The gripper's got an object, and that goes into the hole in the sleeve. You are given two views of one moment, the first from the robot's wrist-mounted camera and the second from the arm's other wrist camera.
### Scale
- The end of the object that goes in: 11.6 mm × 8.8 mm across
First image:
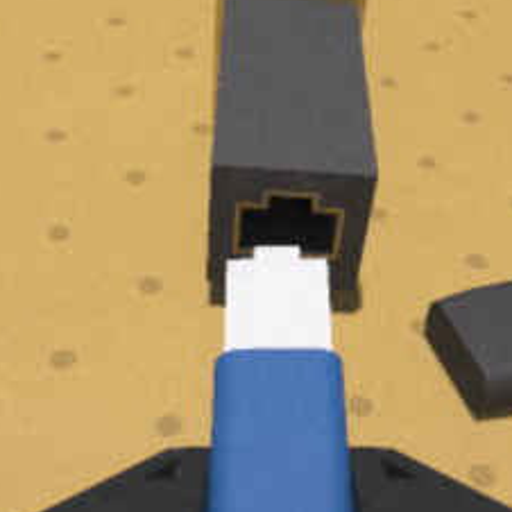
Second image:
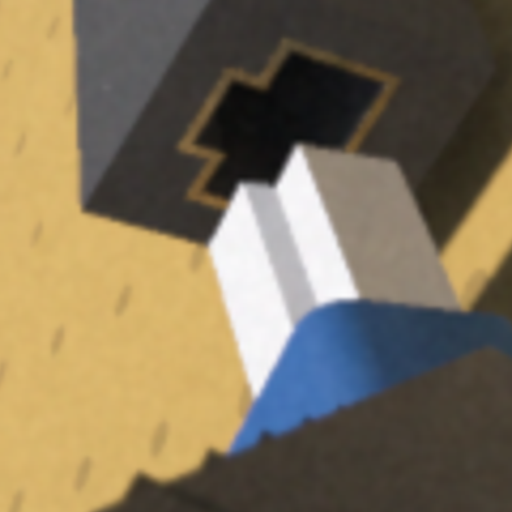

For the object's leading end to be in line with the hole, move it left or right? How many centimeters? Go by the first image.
Right, 0.13 cm
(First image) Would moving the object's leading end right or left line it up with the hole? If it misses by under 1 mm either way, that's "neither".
Right
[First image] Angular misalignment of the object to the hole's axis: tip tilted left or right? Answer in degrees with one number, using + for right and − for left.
-1
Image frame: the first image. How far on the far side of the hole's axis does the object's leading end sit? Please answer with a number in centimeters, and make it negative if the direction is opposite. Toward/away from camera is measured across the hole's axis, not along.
0.06
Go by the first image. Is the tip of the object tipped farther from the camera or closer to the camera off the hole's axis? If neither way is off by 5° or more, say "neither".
Closer
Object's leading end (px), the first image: (277, 276)
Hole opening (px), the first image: (287, 231)
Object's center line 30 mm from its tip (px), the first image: (279, 507)
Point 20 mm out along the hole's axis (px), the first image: (288, 352)
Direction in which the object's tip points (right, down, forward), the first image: [-0.01, -0.78, 0.62]
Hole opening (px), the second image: (294, 137)
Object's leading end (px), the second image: (308, 224)
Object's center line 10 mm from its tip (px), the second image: (349, 332)
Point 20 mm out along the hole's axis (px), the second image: (337, 343)
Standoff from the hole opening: 0.74 cm
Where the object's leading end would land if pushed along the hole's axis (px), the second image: (294, 155)
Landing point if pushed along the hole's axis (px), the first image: (277, 235)
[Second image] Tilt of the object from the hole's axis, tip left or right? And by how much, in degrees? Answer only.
Left, 6°
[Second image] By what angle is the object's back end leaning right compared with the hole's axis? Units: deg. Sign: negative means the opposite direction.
6
